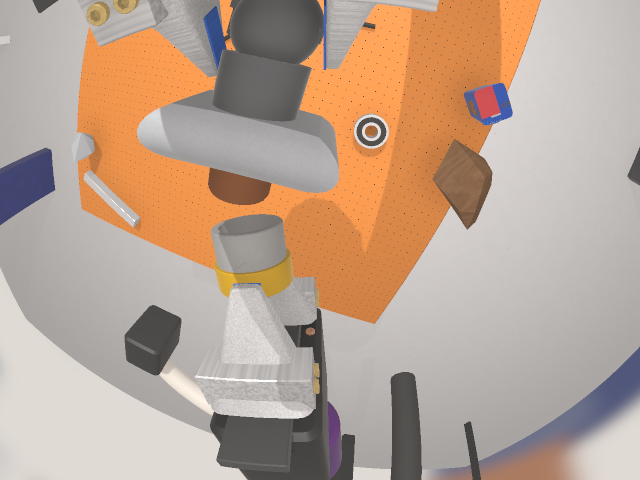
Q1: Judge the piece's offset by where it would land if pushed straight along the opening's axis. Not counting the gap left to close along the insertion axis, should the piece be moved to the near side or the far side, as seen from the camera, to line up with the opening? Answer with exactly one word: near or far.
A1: far

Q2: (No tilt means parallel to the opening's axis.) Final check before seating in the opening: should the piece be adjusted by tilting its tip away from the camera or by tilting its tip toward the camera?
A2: It should be adjusted by tilting its tip 22.8° toward the camera.

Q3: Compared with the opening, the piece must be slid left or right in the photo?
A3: Right

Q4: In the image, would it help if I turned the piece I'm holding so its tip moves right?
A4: Yes

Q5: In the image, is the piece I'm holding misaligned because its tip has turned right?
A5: No

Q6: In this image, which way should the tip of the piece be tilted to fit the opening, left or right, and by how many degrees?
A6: Right, 14.8 degrees
